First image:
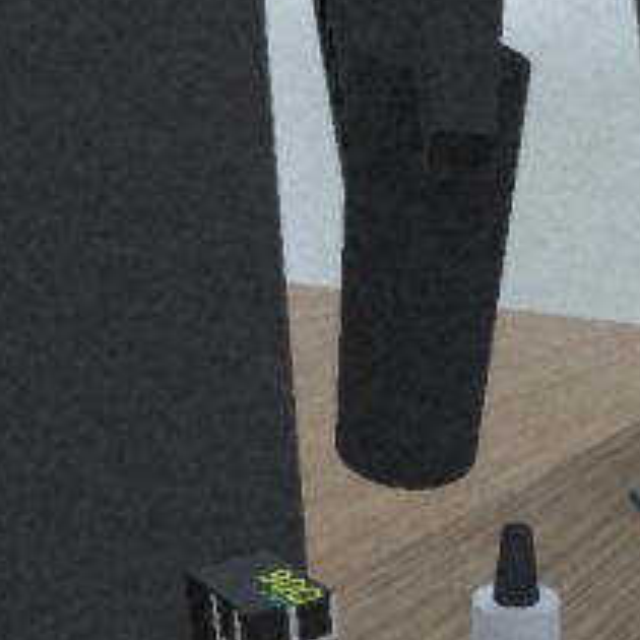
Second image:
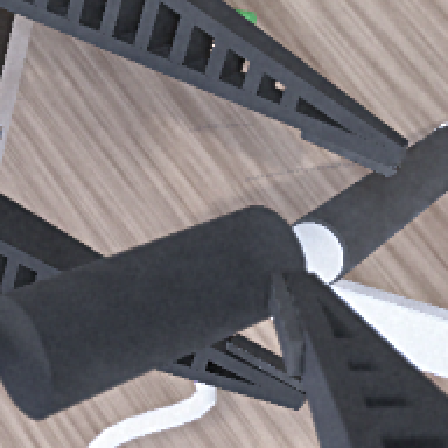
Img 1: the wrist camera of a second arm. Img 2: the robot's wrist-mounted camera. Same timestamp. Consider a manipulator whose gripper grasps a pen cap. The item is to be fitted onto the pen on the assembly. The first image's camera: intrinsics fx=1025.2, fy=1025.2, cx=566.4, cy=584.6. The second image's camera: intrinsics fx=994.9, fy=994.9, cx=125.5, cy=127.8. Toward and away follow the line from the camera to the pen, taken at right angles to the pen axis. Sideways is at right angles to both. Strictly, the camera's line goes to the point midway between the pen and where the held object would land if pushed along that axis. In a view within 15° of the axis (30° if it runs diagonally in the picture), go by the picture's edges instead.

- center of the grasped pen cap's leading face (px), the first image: (406, 450)
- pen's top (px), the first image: (517, 527)
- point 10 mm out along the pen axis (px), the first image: (518, 443)
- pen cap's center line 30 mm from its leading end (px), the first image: (429, 189)
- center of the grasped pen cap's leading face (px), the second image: (269, 257)
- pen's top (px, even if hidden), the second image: (251, 298)
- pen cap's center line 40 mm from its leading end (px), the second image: (34, 351)
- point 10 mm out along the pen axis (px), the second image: (219, 321)
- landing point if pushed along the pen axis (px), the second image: (293, 240)
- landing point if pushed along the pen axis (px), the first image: (408, 514)

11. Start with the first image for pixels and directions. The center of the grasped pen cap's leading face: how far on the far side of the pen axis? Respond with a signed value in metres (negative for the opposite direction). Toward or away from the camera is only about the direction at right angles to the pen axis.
0.0046

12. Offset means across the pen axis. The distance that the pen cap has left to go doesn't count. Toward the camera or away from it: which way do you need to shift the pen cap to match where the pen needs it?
Toward

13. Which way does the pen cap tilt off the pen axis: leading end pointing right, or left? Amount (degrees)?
left, 7°

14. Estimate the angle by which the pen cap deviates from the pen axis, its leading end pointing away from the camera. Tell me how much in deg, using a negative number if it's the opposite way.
17

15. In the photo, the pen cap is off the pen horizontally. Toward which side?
The left side

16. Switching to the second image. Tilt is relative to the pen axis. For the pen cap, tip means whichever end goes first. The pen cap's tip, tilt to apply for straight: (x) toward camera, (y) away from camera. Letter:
y
